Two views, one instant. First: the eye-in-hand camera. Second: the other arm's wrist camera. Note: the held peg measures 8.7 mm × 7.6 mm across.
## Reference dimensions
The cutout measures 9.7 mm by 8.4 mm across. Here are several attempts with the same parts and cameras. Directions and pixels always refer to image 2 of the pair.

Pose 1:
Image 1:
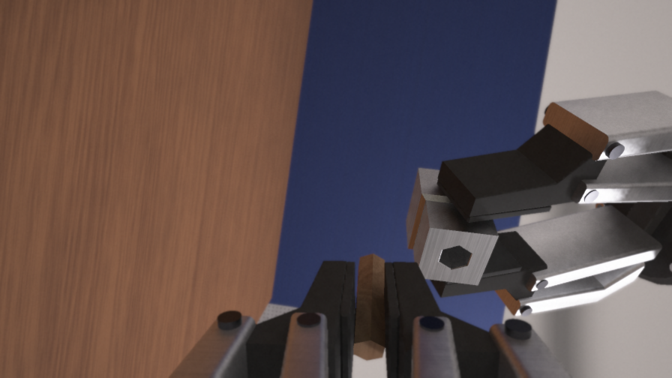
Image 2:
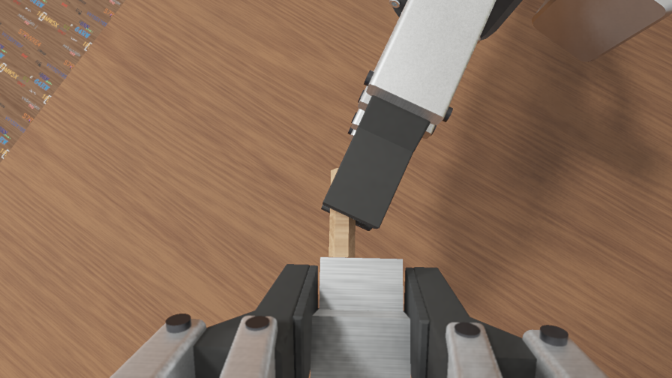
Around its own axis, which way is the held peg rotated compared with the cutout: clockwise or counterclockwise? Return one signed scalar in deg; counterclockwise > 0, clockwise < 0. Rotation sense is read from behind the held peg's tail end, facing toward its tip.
+1
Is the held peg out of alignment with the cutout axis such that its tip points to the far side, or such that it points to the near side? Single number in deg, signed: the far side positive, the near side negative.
0
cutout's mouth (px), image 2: [361, 258]
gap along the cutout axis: 0 mm

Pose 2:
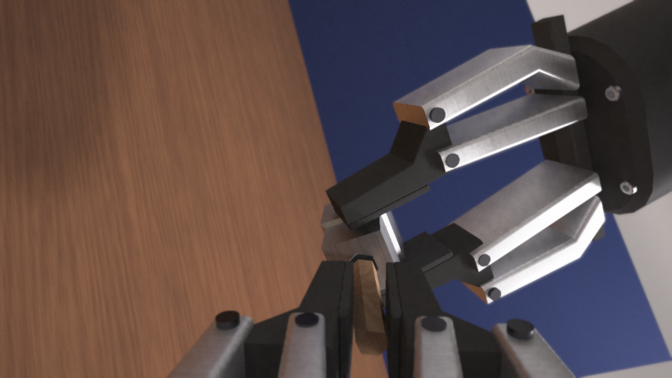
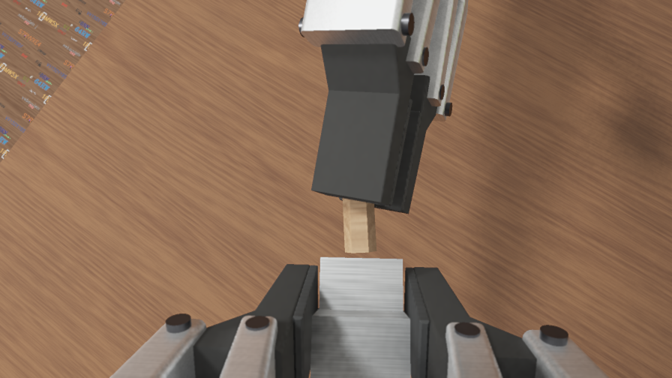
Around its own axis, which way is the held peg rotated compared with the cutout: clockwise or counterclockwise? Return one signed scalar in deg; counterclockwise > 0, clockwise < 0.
-1
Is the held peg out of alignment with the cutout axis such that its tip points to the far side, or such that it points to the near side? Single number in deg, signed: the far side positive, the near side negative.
+5
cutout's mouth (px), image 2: [361, 258]
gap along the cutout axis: 2 mm

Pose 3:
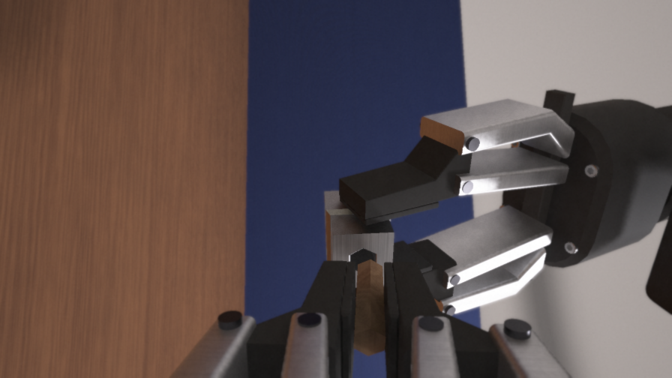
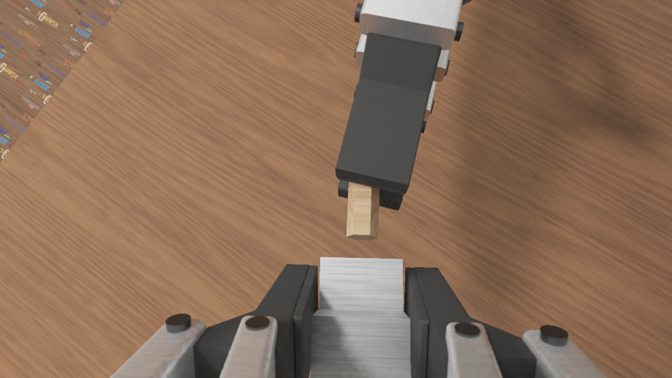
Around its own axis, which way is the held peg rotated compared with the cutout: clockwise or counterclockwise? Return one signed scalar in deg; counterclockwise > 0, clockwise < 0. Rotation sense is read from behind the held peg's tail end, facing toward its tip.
-3
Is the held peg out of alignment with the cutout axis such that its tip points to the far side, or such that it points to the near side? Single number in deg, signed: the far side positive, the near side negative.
-8
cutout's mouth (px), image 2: [361, 258]
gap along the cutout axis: 6 mm

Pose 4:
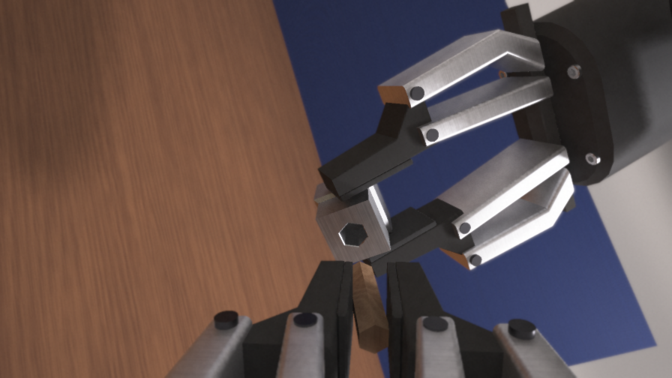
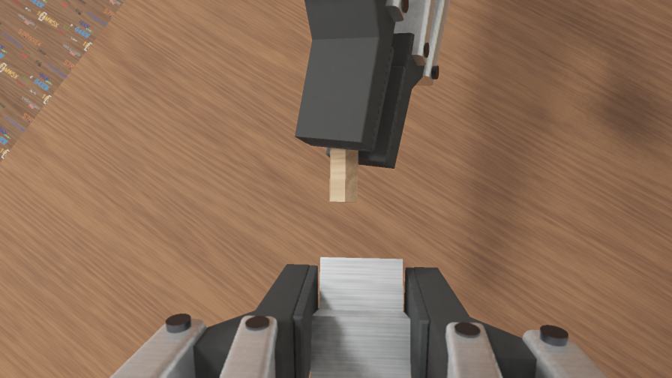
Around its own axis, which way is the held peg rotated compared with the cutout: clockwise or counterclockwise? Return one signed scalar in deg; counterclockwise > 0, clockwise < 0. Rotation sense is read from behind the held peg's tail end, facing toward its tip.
-22
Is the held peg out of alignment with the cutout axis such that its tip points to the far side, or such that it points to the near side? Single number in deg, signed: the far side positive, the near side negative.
+7
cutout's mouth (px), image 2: [361, 258]
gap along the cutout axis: 16 mm

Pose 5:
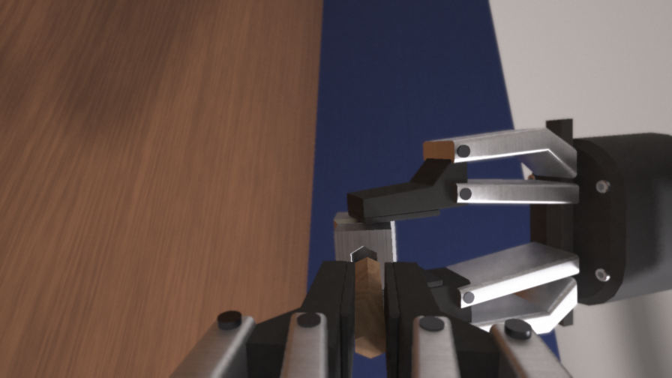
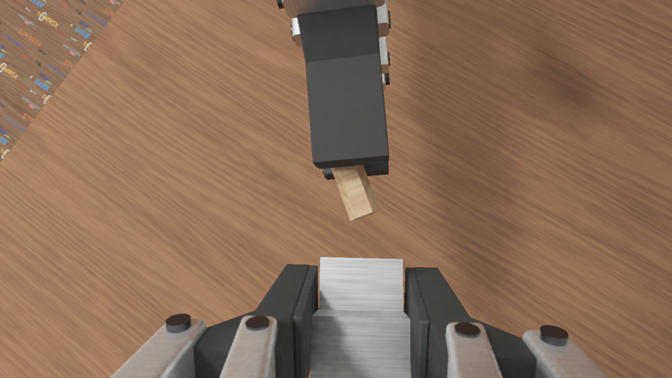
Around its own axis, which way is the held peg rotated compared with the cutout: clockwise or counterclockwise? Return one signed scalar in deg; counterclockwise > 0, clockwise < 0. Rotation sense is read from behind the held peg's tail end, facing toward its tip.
-3
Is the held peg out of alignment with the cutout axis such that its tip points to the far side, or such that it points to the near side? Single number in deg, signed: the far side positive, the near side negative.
+2
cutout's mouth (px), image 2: [361, 258]
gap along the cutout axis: 12 mm
